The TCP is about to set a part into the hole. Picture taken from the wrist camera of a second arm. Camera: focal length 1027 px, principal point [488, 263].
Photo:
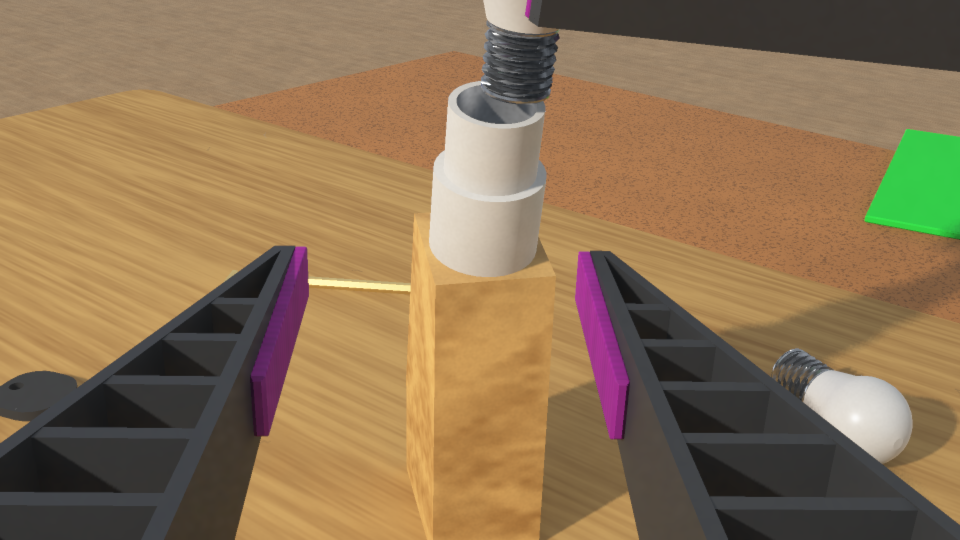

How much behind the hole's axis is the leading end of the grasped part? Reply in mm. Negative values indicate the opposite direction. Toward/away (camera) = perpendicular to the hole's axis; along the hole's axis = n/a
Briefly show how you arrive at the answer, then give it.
Leading end at [515, 91], hole at [496, 103]
Gap along the axis ≈ 2.0 mm
Pushed straight in, it lands at [514, 100]
Its miss has a component of 5.1 px away from the viewer
Scale that way ≈ 2.5 px/mm
Offset = 5.1 / 2.5 = 2.0 mm
Answer: 2.0

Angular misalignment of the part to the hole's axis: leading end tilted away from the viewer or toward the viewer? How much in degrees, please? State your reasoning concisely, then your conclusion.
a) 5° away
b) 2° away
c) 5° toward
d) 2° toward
Leading end at [515, 91]
10 mm back along its center line: [521, 41]
If it were straight, that would be at [520, 42]
The difference has a component of 2.2 px away from the viewer
At about 2.32 px/mm, that's 2.2 / 2.32 = 0.9 mm
Its tail end leans asin(0.9 / 10) = 5° that way, so its leading end points toward the viewer
Answer: c
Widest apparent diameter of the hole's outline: 81 px
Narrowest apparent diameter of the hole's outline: 39 px
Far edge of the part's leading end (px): [516, 78]
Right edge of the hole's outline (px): [537, 107]
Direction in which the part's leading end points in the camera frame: [-0.10, 0.84, 0.53]
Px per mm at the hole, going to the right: 5.2
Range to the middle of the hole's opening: 19.9 cm
